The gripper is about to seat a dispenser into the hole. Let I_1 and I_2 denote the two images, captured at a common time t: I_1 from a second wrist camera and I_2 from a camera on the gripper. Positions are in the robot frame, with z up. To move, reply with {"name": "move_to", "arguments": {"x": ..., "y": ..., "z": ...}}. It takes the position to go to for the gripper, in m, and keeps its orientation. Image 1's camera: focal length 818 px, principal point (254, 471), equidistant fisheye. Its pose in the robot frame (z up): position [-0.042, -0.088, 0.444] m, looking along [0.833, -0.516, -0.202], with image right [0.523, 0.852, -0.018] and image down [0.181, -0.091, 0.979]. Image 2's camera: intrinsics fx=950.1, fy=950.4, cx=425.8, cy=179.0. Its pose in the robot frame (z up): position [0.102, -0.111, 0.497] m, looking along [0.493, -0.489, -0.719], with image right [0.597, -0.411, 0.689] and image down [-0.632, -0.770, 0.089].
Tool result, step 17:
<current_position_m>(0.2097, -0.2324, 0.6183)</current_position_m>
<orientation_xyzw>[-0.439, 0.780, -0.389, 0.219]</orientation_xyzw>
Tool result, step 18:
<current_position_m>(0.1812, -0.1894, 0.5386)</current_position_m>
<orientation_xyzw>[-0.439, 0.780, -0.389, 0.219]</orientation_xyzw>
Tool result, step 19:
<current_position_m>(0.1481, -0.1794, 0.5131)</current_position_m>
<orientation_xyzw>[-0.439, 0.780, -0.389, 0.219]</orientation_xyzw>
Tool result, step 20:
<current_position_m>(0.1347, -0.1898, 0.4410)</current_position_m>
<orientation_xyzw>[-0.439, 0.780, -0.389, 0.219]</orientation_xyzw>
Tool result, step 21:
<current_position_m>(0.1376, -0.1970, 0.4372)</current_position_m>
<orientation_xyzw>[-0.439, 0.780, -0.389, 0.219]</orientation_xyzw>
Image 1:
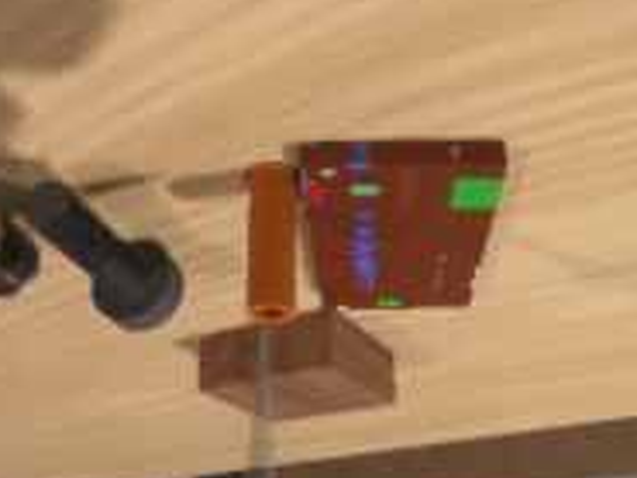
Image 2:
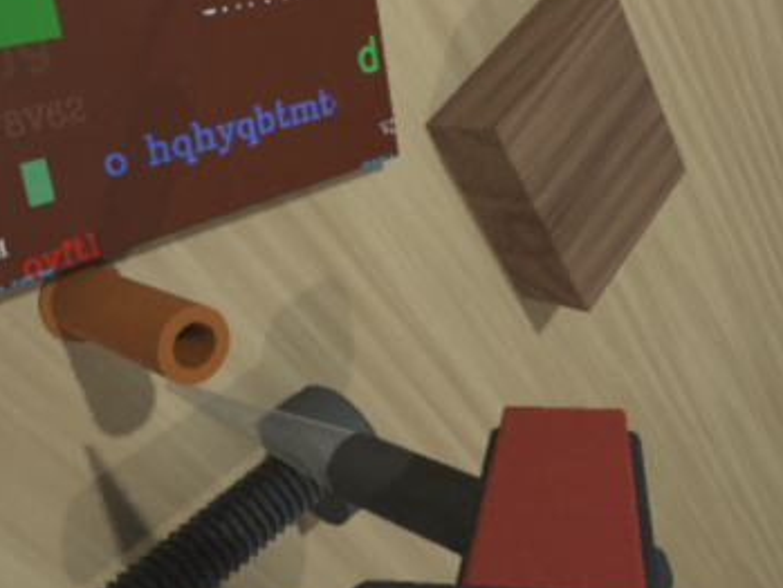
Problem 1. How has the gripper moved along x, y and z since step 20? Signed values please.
(0.0029, -0.0072, -0.0038)
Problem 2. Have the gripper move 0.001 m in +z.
{"name": "move_to", "arguments": {"x": 0.1376, "y": -0.1970, "z": 0.4382}}
